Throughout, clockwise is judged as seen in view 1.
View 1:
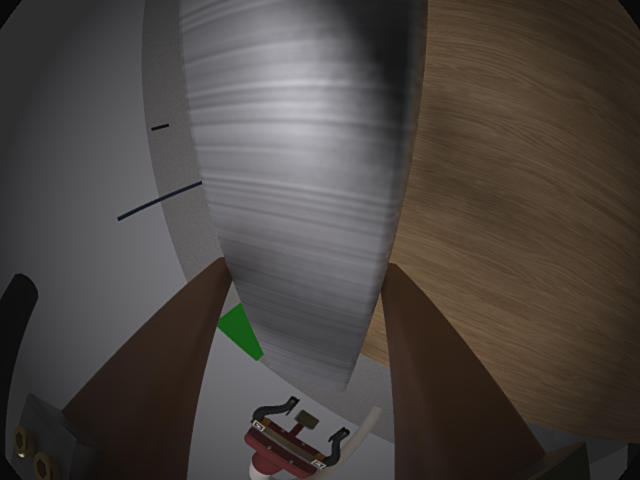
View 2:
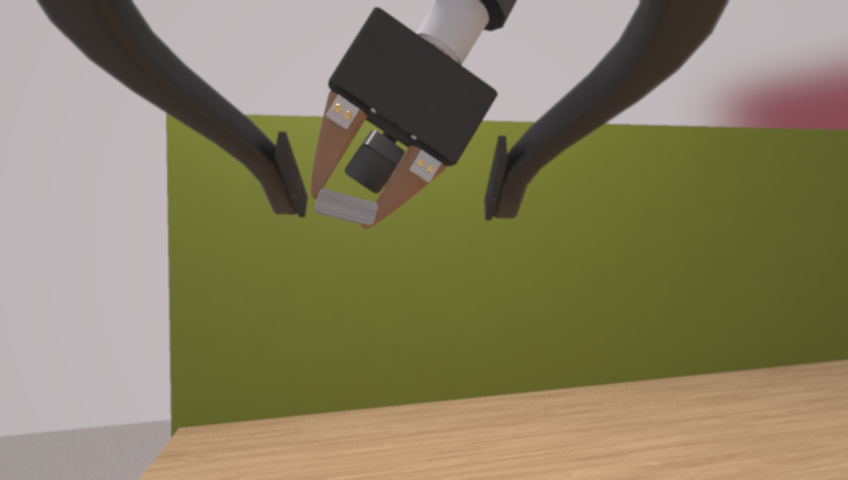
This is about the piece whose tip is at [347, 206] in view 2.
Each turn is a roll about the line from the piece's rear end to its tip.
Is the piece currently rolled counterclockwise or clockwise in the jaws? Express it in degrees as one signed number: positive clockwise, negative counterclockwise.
+17
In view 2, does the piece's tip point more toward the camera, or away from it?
Toward
